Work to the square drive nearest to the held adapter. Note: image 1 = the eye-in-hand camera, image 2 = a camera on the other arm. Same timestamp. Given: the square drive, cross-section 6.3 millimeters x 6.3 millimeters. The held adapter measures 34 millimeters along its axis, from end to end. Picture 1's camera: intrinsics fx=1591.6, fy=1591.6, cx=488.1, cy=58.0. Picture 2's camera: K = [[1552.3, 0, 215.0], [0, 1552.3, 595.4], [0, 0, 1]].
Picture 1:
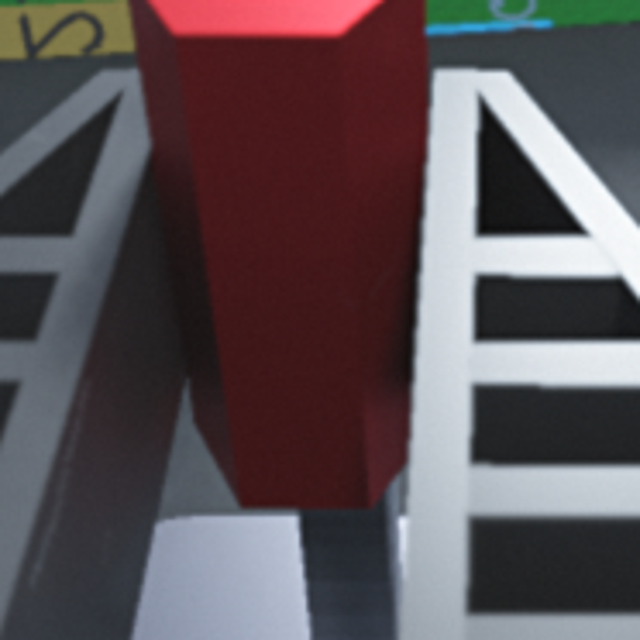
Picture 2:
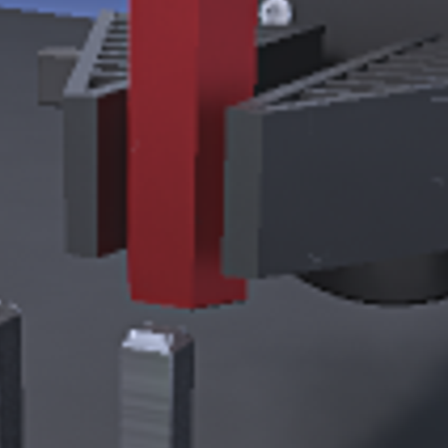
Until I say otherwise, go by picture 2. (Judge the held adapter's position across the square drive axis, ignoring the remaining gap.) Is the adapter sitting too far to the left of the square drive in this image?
No
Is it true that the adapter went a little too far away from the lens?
Yes
